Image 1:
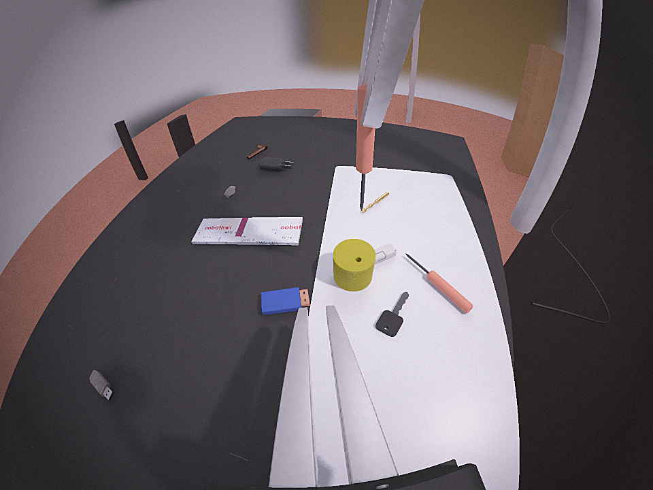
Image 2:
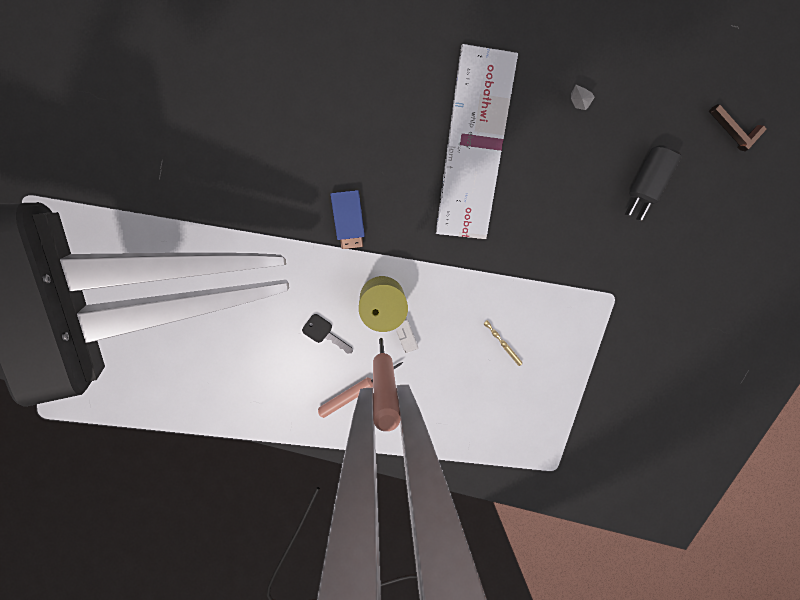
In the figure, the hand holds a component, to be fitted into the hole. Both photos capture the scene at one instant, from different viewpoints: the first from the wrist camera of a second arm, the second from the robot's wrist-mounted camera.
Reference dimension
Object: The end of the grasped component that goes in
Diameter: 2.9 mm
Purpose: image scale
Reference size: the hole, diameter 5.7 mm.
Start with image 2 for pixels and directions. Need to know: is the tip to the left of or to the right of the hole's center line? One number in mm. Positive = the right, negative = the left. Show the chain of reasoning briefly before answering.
Tip at [380, 337], hole at [375, 312]
Gap along the axis ≈ 58.9 mm
Pushed straight in, it lands at [379, 312]
Its miss has a component of 3.5 px to the right
Scale that way ≈ 1.16 px/mm
Offset = 3.5 / 1.16 = 3.0 mm
Final answer: 3.0

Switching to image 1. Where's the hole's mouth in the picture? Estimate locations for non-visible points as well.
[358, 259]

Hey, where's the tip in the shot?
[361, 210]

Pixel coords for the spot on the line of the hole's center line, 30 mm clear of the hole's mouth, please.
[360, 237]

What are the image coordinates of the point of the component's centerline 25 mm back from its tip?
[363, 185]

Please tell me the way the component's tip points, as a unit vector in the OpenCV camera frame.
[0.04, 0.67, 0.74]

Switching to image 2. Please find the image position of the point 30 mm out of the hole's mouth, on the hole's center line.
[376, 324]

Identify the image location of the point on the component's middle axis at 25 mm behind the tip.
[382, 352]

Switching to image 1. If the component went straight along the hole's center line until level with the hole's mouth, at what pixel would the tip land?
[357, 256]
